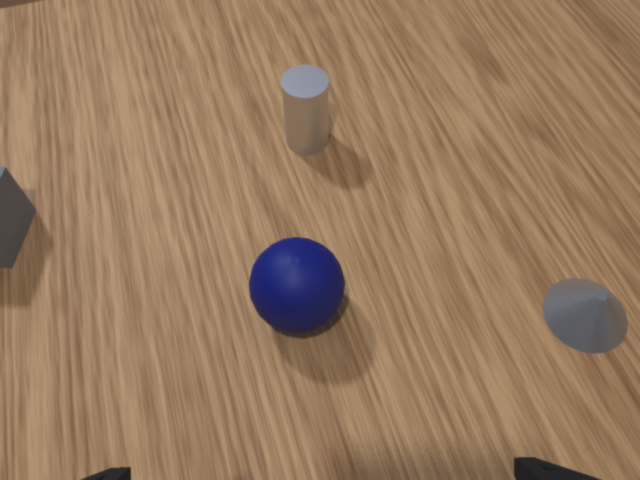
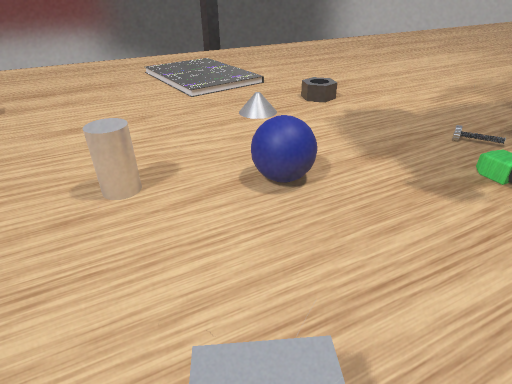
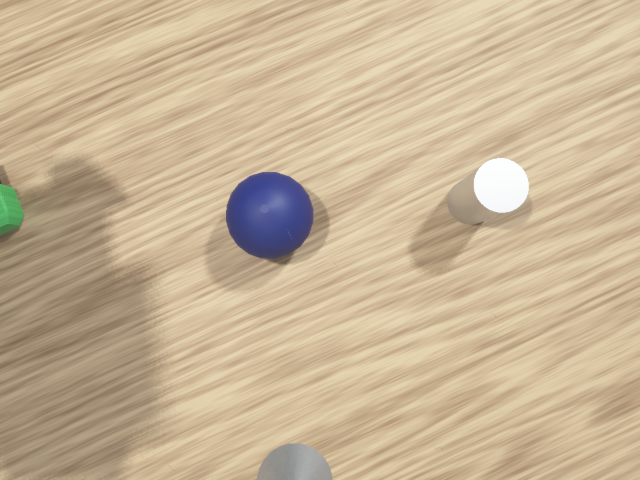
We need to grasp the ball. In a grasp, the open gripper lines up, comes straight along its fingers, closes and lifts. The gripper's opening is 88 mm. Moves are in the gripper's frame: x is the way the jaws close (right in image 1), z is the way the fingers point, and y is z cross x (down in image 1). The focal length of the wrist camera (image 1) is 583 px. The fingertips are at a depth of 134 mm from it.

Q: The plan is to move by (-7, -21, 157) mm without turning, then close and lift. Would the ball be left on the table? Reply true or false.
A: false

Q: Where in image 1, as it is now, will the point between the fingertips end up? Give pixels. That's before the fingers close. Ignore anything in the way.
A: (304, 289)

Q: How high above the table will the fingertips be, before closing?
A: 26 mm

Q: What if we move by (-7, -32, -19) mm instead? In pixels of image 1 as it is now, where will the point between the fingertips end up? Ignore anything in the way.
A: (281, 355)

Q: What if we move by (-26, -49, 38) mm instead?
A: (226, 251)
